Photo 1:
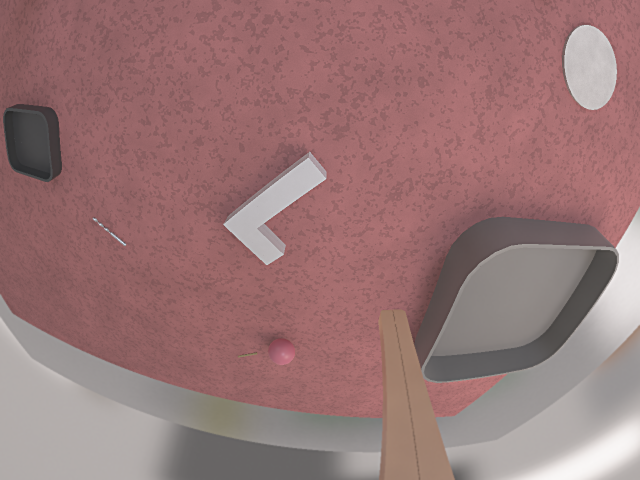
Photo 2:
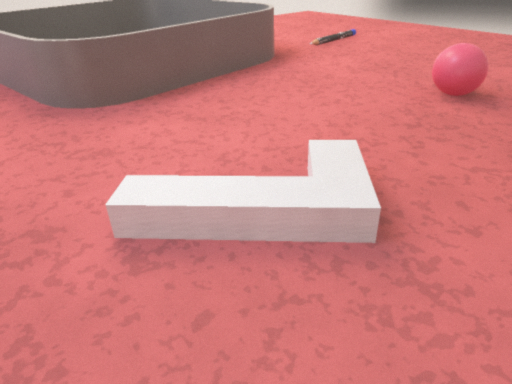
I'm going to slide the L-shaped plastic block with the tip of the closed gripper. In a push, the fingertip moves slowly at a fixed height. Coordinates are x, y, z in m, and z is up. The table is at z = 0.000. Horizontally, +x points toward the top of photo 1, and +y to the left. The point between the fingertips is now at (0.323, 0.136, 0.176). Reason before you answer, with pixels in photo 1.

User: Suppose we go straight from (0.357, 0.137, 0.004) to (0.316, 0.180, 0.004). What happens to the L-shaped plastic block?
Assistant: Center of mass: (269, 211)
Path: (359, 128) to (311, 170)
The line of the push goes through the center of mass.
That leaves almost no lever to turn it.
Answer: It slides along with almost no turn.
